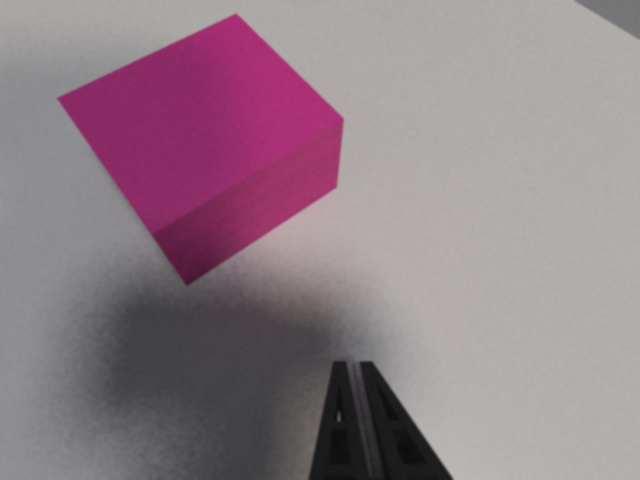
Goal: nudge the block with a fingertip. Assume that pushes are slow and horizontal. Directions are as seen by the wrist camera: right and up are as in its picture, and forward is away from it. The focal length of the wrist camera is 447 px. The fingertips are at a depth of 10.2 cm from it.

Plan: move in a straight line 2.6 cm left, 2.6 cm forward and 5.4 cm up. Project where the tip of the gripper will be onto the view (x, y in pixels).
[254, 155]

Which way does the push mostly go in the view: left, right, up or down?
up

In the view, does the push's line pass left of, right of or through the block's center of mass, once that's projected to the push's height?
Right of it

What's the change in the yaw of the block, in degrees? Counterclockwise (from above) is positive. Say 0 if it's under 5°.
15

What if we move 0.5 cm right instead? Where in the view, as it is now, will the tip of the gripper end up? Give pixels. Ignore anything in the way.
[373, 370]

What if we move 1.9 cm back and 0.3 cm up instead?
[359, 383]

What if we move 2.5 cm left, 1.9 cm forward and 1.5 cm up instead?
[256, 293]

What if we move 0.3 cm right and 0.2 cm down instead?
[365, 379]
